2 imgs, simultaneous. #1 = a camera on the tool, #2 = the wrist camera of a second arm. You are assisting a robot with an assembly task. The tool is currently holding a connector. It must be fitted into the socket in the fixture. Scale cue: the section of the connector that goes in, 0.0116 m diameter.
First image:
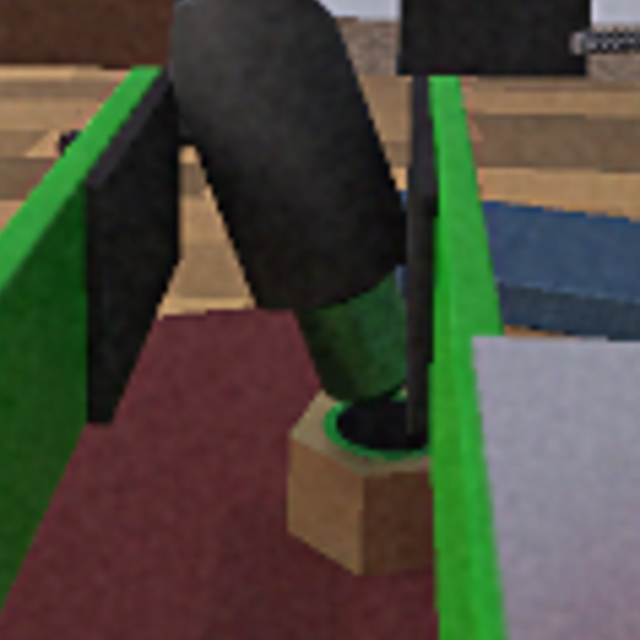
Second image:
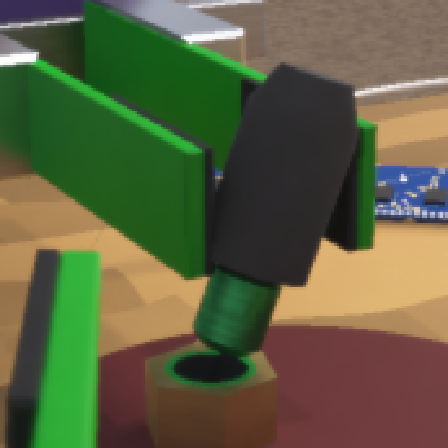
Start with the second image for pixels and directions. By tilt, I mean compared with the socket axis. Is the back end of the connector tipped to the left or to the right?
right
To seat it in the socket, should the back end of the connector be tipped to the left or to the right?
left
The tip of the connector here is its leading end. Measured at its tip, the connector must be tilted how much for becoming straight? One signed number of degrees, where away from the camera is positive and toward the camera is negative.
+9°
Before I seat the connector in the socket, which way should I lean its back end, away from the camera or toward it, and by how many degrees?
Toward the camera, by 9 degrees.
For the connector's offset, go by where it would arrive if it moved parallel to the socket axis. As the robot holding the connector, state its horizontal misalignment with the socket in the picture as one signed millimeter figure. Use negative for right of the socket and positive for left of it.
-2.0 mm
